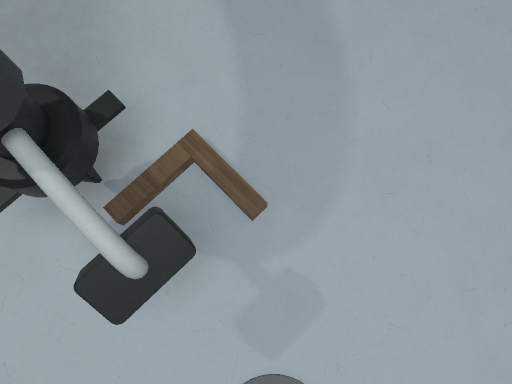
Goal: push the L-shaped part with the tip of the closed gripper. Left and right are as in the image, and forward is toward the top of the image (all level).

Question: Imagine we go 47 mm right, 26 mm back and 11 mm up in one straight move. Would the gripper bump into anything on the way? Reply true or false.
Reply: true
